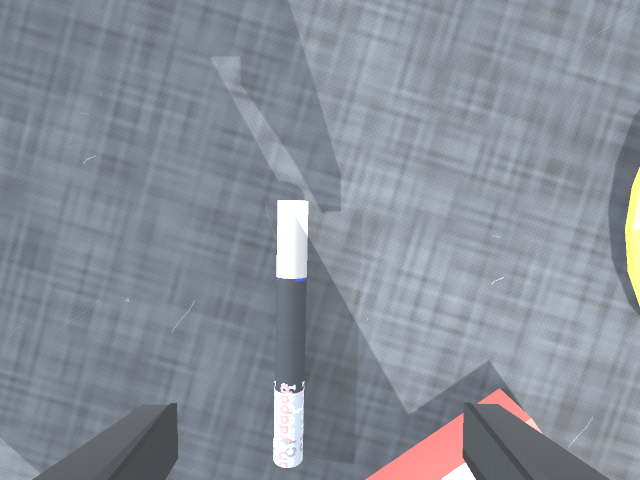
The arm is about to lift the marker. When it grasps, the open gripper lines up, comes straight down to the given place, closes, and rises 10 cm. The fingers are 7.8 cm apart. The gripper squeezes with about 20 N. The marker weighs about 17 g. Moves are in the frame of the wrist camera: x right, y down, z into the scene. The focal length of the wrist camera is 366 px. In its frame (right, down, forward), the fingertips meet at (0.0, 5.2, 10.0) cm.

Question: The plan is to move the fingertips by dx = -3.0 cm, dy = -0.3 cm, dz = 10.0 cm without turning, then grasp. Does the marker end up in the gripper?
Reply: Yes

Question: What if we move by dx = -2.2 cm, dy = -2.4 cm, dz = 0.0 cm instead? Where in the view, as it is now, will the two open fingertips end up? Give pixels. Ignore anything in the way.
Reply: (97, 343) and (381, 343)

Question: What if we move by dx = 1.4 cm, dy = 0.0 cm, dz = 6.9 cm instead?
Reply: (266, 352) and (435, 352)
